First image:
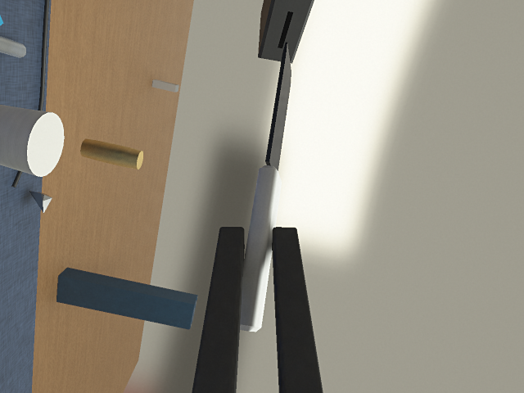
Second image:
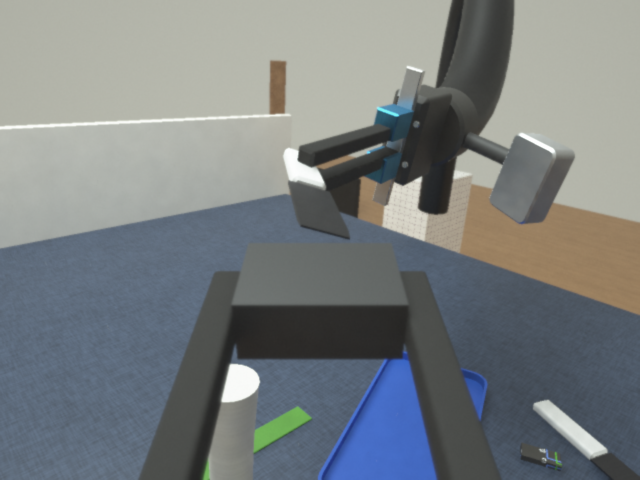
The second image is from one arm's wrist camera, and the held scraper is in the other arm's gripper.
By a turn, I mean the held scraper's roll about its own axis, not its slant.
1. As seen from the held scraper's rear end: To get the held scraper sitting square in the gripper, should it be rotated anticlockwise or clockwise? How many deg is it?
clockwise, 10°
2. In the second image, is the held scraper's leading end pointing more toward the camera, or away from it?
toward
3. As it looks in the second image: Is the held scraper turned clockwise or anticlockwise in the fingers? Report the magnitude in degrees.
clockwise, 10°
